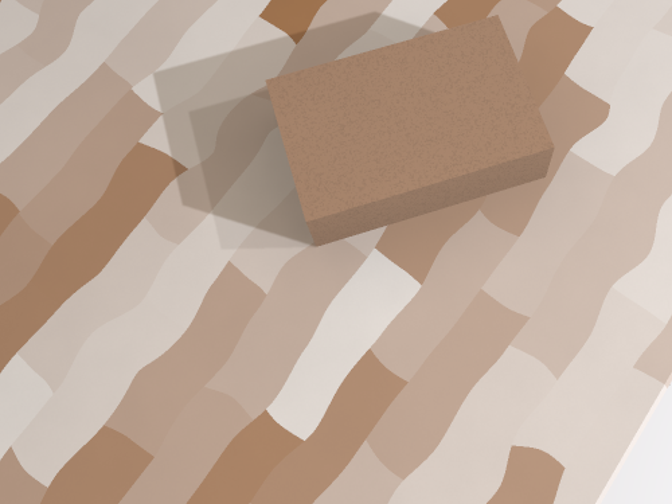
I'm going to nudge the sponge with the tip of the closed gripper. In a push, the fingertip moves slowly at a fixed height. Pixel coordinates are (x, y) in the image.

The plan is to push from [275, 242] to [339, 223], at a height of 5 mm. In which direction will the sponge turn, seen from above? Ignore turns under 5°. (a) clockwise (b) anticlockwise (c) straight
b

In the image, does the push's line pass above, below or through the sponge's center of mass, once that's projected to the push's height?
Below it

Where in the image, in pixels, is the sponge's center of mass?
[408, 129]
